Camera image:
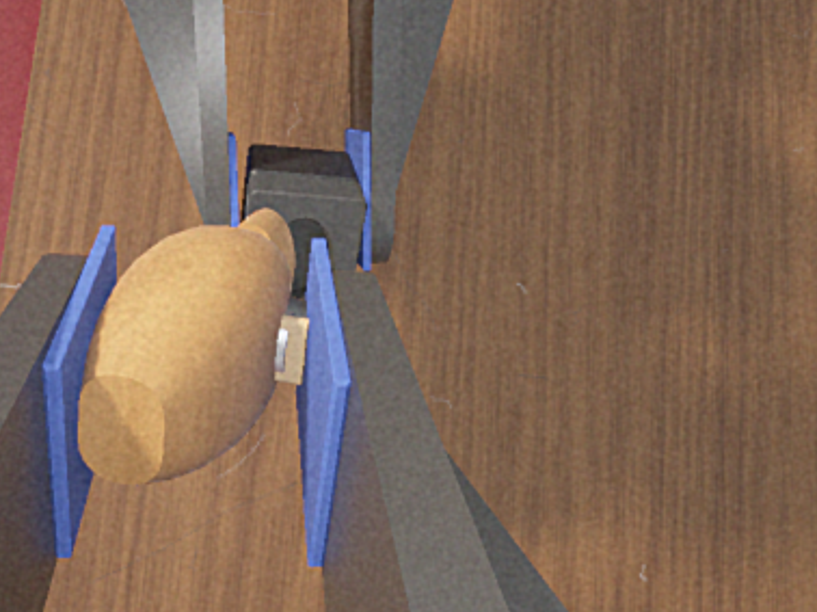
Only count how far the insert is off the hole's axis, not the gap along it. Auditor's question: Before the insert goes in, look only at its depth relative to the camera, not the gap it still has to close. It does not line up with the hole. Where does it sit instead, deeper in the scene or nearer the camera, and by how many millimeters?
Nearer the camera, 16 mm
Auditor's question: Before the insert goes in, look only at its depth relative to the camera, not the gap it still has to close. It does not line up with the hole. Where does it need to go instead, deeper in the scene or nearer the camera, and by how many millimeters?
Deeper in the scene, 16 mm
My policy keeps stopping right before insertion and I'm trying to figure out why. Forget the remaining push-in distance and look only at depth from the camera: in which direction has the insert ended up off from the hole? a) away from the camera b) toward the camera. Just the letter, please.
b
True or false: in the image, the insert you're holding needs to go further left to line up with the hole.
False
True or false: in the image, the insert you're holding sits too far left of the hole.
True
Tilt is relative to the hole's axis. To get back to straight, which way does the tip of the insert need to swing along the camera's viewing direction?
Toward the camera
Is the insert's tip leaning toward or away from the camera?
It's leaning away from the camera.
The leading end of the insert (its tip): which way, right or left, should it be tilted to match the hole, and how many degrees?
Left, 14°
